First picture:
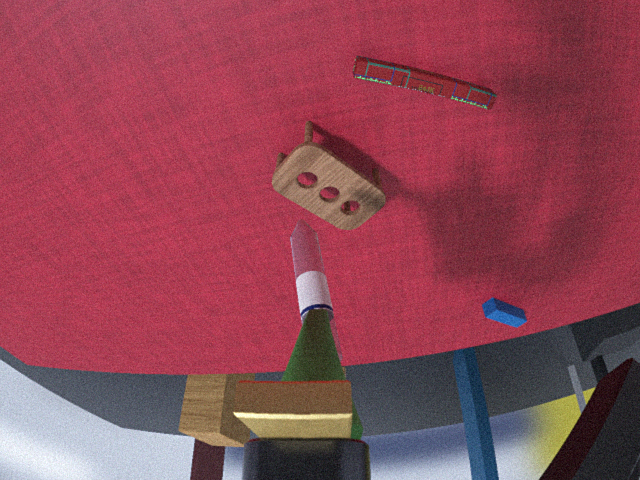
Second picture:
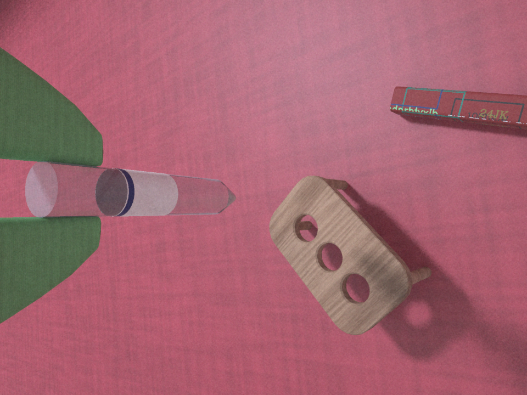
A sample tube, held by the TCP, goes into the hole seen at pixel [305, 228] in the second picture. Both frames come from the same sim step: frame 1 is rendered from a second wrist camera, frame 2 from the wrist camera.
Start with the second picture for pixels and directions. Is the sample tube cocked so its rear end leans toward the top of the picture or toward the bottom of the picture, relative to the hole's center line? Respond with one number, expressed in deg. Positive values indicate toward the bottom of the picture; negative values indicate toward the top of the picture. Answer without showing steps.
0
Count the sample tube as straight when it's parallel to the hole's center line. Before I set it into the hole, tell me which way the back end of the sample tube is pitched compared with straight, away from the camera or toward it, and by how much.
Toward the camera by 9°
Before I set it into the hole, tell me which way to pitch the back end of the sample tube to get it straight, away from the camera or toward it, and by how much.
Away from the camera by 9°
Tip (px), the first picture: (301, 221)
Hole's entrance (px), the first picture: (307, 181)
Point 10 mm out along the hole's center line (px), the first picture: (306, 191)
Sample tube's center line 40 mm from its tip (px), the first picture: (312, 288)
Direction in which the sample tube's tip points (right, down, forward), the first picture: [-0.15, -0.71, 0.69]
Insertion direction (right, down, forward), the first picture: [0.00, -0.73, 0.68]
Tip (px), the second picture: (232, 197)
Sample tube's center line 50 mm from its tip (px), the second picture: (124, 192)
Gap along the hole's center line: 49.8 mm
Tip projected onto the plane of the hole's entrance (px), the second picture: (305, 199)
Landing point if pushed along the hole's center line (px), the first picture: (304, 162)
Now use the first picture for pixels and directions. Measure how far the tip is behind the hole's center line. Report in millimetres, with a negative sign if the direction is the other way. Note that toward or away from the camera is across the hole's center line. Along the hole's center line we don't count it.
-13.5
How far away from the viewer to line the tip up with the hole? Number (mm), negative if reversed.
13.5
